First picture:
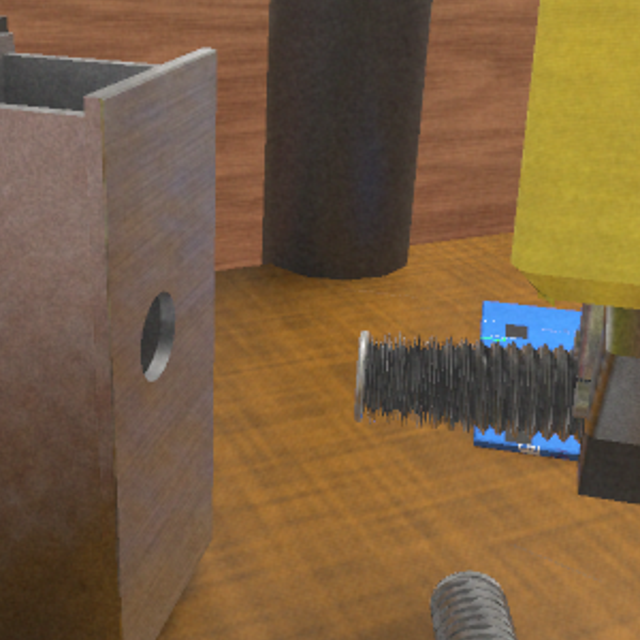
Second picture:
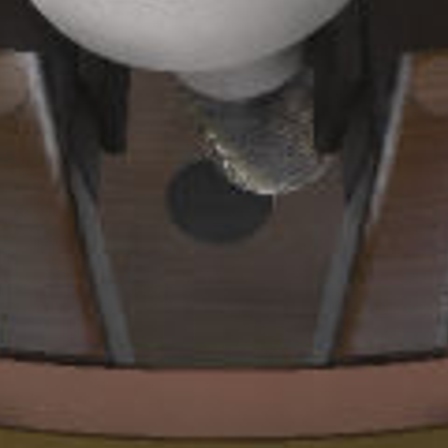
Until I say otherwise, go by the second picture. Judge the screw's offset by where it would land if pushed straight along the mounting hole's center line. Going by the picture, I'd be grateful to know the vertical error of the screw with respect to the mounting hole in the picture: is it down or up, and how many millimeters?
Down, 2.0 mm

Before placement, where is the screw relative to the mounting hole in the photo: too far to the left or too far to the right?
It's too far to the right.

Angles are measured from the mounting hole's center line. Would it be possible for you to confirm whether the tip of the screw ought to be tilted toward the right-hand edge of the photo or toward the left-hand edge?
It ought to be tilted toward the left-hand edge.

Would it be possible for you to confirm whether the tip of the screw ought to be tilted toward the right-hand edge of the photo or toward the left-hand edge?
It ought to be tilted toward the left-hand edge.
